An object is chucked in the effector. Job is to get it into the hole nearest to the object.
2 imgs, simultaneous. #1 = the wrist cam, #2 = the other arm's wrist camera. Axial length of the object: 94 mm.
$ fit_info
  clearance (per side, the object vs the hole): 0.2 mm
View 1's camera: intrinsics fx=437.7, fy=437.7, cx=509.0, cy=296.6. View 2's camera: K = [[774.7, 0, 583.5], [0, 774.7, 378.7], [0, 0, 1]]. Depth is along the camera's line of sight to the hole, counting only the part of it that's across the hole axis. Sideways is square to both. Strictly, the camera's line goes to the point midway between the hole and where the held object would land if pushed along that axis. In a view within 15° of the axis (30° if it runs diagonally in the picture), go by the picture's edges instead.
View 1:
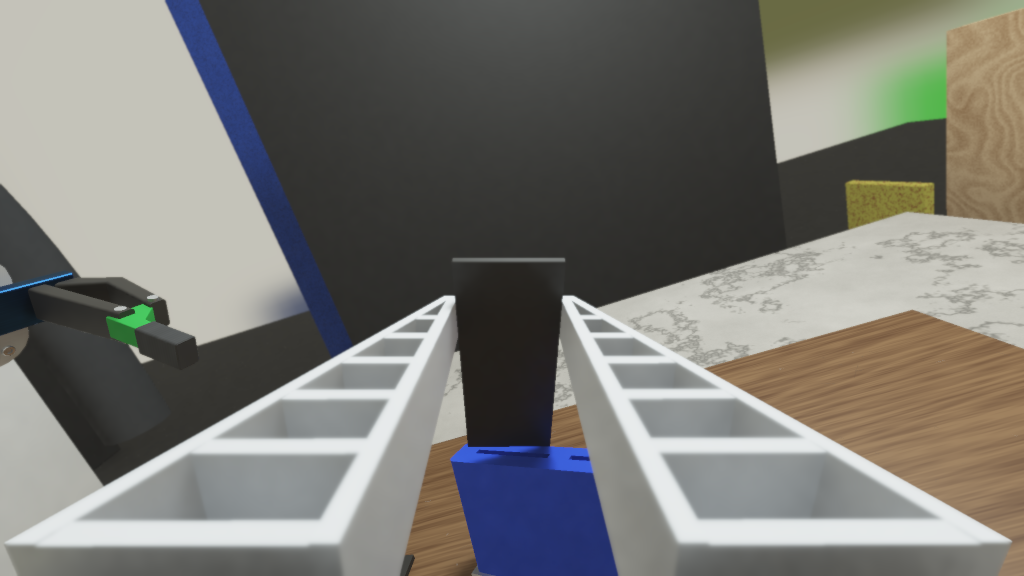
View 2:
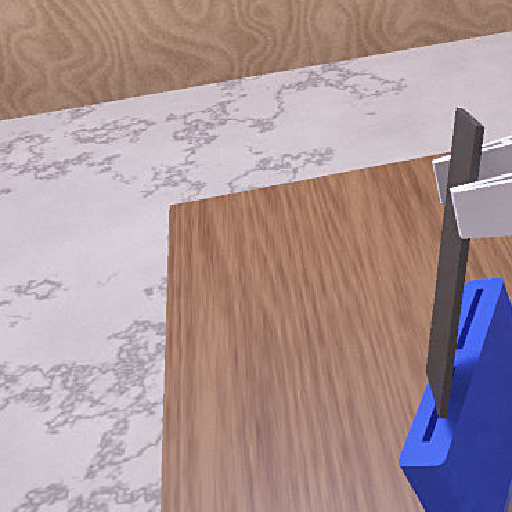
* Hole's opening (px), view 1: (511, 453)
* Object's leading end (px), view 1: (508, 444)
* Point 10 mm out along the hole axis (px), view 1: (506, 432)
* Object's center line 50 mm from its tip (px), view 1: (508, 361)
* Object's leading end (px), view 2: (435, 394)
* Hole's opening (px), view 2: (439, 402)
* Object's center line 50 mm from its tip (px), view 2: (452, 256)
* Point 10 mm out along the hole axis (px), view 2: (430, 382)
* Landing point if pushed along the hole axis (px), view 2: (439, 402)
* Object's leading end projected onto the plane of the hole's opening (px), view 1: (511, 453)
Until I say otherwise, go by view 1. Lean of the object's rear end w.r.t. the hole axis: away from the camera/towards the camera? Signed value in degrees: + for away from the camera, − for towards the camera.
-28
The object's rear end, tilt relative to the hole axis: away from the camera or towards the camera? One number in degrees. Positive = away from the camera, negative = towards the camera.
-28
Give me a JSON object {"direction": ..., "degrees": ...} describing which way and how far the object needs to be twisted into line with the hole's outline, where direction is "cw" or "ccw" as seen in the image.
{"direction": "cw", "degrees": 25}
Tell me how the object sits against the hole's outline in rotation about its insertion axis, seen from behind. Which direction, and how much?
Counterclockwise, 25 degrees
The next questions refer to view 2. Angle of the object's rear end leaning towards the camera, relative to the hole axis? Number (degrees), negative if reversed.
-10
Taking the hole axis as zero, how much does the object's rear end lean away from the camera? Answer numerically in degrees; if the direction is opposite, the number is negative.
10
